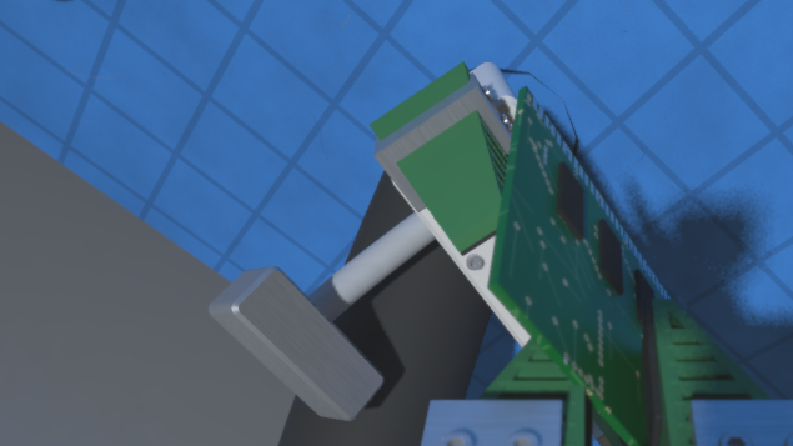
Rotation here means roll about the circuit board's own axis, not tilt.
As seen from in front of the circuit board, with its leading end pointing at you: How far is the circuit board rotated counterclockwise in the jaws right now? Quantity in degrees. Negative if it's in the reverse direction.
-31
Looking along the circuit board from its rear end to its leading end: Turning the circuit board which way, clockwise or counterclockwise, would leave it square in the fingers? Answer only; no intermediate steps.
clockwise
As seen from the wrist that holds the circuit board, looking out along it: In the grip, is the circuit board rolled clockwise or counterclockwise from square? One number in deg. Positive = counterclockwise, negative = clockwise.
31
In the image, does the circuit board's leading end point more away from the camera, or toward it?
away
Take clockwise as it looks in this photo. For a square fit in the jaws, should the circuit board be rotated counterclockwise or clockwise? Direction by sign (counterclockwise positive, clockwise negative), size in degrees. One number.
-31
